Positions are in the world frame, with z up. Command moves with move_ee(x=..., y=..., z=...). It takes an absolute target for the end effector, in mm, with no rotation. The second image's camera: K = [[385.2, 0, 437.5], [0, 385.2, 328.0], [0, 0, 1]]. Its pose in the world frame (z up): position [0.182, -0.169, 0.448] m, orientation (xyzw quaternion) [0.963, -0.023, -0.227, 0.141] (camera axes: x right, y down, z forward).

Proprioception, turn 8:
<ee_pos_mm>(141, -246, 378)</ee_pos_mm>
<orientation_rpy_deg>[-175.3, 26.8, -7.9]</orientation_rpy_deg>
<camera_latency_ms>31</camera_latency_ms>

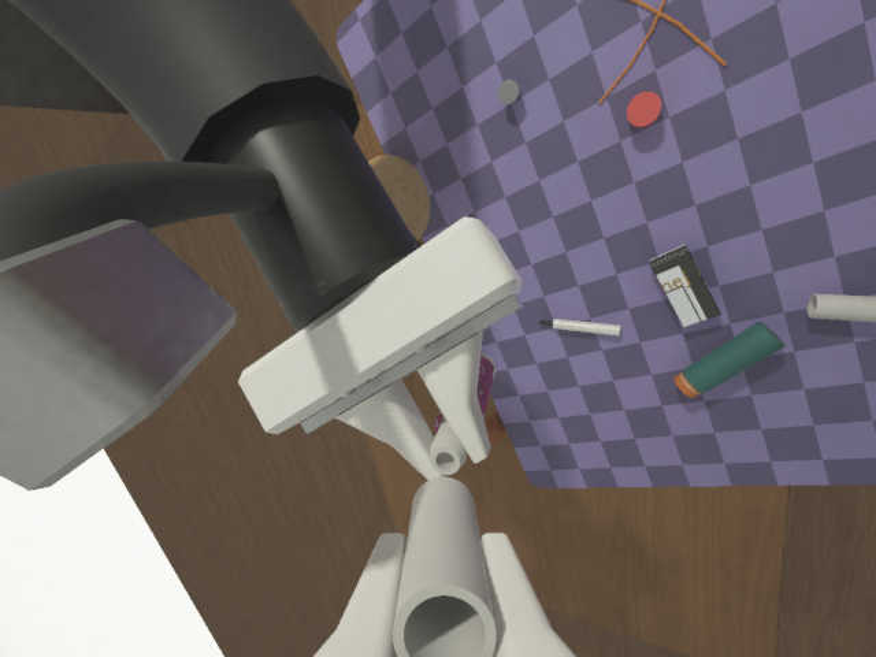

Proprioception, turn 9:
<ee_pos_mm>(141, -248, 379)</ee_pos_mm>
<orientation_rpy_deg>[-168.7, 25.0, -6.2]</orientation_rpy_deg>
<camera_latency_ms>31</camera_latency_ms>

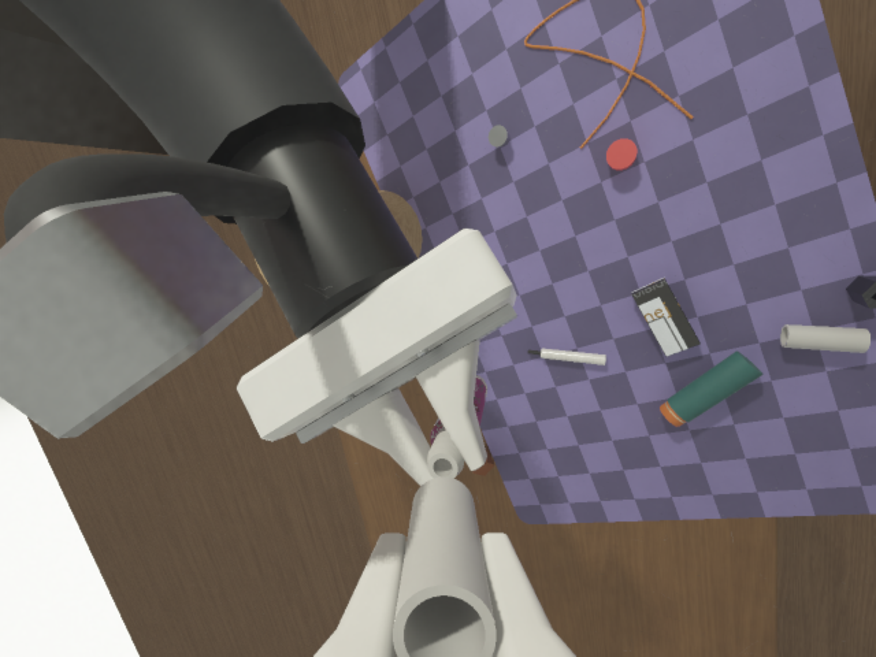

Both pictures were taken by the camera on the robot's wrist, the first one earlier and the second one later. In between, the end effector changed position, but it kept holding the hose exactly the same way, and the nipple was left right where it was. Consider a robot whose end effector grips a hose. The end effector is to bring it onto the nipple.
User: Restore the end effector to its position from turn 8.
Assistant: move_ee(x=141, y=-246, z=378)
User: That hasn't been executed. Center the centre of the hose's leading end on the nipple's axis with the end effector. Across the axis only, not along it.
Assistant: move_ee(x=137, y=-248, z=380)
